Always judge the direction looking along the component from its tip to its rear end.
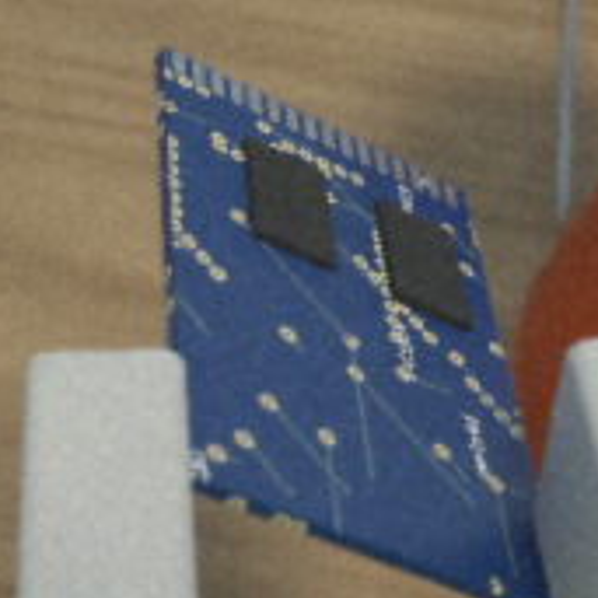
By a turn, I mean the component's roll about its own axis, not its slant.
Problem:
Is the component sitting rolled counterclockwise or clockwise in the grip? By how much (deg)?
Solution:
Counterclockwise, 31°

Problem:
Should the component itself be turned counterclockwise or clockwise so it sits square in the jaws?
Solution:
Clockwise
